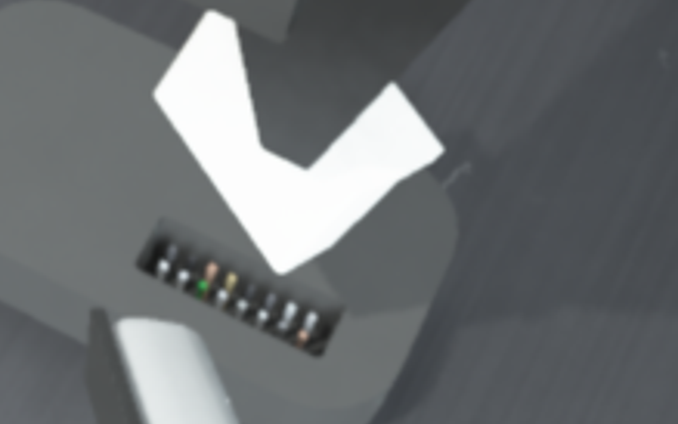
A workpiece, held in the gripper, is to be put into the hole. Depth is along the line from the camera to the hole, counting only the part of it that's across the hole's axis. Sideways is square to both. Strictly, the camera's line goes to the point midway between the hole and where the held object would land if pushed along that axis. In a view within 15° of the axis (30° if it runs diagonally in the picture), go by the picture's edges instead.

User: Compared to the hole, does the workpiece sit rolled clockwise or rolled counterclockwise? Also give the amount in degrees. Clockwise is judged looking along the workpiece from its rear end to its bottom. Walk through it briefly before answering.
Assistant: Across its bottom, its midline runs from (179, 78) to (306, 258)
Matched to the hole, that would run from (146, 110) to (339, 224)
So it's rolled about 28° clockwise
Final answer: clockwise, 28°
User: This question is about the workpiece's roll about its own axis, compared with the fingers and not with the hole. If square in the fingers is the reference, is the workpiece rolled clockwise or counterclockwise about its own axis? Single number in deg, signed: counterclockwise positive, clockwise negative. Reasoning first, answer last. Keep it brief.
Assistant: Across its bottom, its midline runs from (179, 78) to (306, 258)
Square in the fingers, that would run from (146, 110) to (339, 224)
So it's rolled about 28° clockwise
Final answer: -28
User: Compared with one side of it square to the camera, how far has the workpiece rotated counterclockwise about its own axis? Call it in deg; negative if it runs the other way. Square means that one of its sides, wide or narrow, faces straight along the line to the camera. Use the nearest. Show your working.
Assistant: Across its bottom, its midline runs from (179, 78) to (306, 258)
Square to the camera, that would run from (155, 97) to (330, 237)
So it's rolled about 19° clockwise
Final answer: -19
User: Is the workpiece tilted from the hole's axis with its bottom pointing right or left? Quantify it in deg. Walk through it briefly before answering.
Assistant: Bottom at (242, 166)
10 mm back along its center line: (274, 127)
If it were straight, that would be at (256, 118)
The difference has a component of 19.3 px right
At about 10.24 px/mm, that's 19.3 / 10.24 = 1.9 mm
Its rear end leans asin(1.9 / 10) = 11° that way, so its bottom points left
Final answer: left, 11°
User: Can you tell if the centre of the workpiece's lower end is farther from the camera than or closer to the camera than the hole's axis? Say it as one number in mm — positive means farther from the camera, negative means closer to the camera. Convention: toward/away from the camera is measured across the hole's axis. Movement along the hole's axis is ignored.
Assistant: 0.7
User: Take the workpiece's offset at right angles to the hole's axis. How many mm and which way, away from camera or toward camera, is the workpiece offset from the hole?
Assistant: 0.7 mm away from the camera.
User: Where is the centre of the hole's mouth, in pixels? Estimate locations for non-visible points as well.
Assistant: (239, 285)
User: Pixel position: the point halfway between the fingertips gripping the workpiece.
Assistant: (321, 91)
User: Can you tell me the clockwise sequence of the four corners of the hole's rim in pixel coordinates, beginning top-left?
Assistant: (161, 213), (348, 304), (320, 361), (132, 266)
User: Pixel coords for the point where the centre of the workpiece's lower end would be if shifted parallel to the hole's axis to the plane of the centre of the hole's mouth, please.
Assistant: (210, 269)
